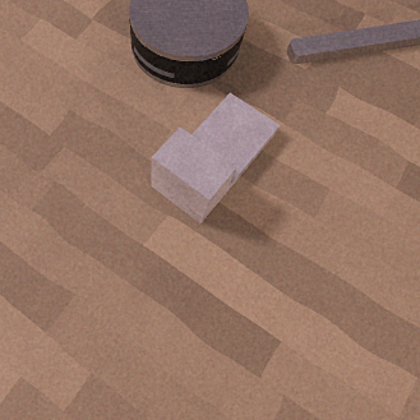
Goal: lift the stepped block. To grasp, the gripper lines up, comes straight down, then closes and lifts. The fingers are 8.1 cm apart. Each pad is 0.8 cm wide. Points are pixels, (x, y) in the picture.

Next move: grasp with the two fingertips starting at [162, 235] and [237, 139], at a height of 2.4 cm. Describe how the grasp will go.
It's held firmly, and lifts cleanly.
